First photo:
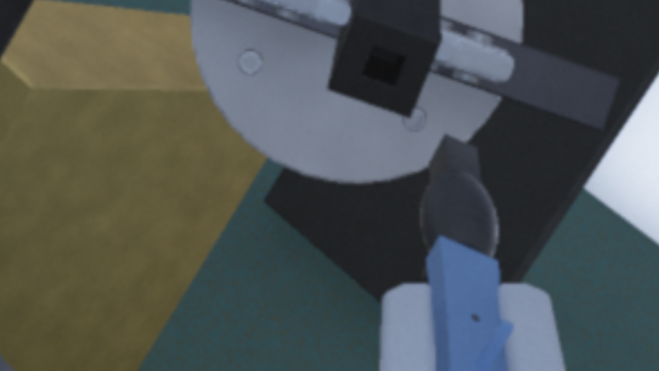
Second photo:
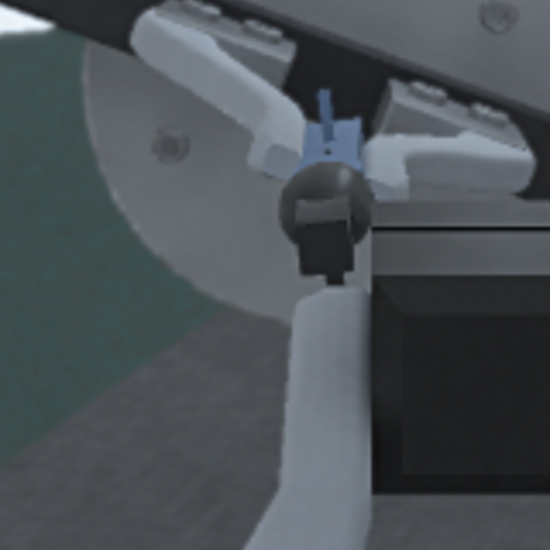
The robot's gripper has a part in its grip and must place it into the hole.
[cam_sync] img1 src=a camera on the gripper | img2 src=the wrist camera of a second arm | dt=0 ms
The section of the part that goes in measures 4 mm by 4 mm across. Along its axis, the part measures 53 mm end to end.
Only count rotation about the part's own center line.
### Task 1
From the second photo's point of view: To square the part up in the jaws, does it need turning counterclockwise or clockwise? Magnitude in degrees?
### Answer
26 degrees clockwise
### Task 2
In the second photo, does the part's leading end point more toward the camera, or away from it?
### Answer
Toward
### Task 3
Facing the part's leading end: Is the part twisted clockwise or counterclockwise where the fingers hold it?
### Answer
Counterclockwise
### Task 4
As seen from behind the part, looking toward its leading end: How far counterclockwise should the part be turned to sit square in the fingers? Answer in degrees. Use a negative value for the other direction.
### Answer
26
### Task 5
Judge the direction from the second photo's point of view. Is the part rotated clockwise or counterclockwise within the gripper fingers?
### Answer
Counterclockwise
